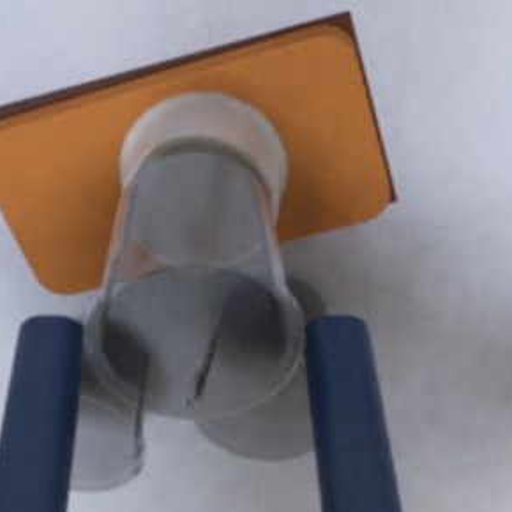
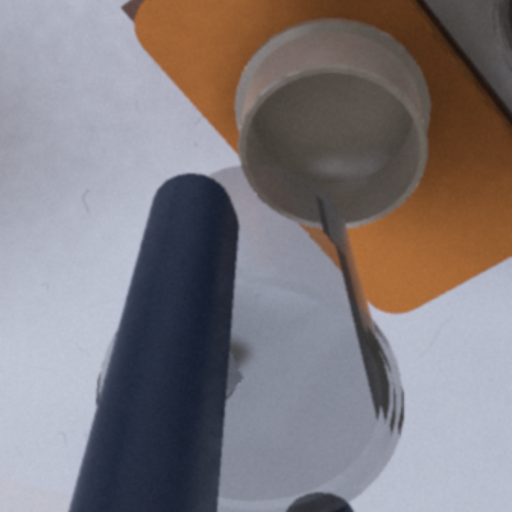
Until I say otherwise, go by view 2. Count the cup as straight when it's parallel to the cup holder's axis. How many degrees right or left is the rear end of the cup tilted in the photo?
2.8° right.
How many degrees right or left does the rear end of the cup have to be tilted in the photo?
2.8° left.
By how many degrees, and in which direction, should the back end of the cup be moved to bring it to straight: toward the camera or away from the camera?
4.9°, away from the camera
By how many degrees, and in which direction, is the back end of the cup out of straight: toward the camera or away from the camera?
4.9°, toward the camera
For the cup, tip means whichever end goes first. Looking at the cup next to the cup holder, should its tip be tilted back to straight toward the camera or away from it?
Its tip should be tilted back toward the camera.
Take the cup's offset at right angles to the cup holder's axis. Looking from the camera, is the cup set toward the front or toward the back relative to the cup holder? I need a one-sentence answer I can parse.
It is set toward the back.
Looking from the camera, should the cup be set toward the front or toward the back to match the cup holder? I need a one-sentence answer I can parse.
It should be set toward the front.
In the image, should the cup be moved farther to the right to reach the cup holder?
Yes
